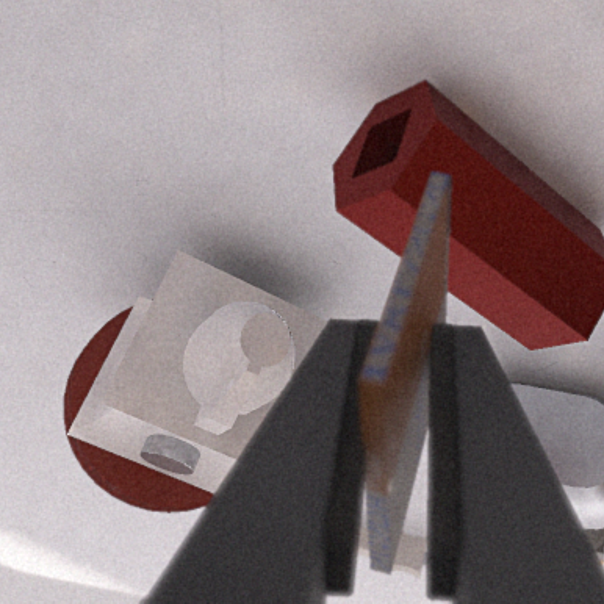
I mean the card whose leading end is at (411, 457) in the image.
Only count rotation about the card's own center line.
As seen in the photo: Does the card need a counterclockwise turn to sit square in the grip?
Yes
